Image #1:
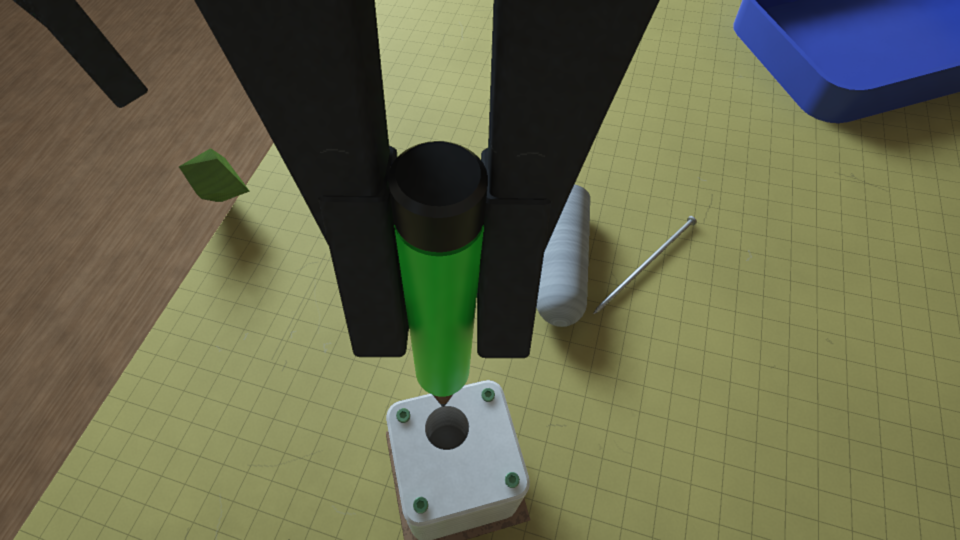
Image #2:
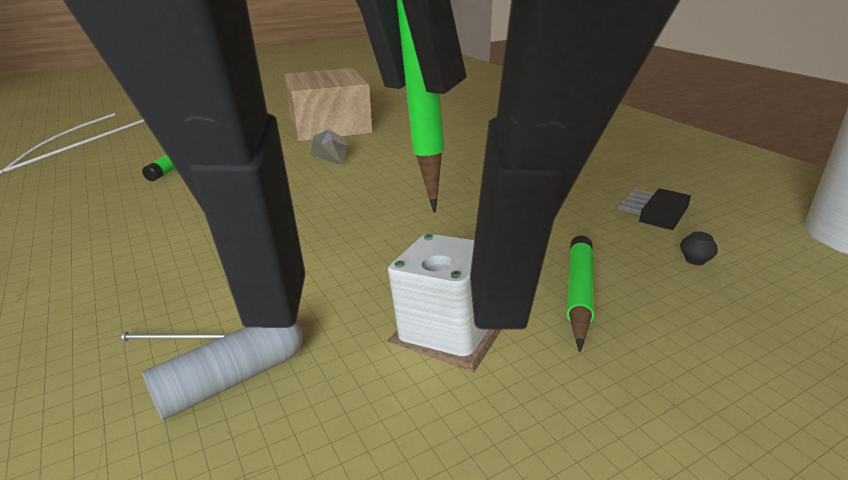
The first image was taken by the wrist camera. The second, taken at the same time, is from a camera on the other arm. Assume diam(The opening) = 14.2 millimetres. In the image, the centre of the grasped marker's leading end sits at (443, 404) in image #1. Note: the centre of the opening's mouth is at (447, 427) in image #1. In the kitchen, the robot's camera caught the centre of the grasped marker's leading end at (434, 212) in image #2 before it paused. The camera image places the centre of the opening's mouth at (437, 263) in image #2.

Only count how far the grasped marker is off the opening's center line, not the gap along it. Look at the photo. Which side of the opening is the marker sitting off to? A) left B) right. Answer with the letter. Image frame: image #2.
B
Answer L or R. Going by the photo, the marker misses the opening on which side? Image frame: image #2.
R
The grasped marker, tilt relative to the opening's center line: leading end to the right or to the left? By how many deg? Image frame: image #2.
left, 0.7°
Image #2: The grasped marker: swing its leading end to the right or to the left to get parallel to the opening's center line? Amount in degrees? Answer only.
right, 0.7°
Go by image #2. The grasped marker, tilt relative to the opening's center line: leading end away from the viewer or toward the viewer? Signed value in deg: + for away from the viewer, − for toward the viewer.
-1.4
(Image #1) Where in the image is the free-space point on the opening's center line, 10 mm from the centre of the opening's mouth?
(446, 417)
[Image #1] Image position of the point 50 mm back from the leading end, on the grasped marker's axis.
(441, 329)
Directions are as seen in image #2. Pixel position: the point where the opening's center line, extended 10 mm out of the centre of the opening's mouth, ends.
(435, 243)
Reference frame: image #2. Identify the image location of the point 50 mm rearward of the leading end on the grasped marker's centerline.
(423, 93)
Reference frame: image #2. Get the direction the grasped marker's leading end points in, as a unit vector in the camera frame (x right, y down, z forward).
[0.10, 0.90, 0.43]
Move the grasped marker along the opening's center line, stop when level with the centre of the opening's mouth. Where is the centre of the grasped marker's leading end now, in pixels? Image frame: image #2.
(440, 262)
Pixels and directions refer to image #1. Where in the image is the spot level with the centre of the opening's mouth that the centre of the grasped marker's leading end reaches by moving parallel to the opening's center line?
(444, 430)
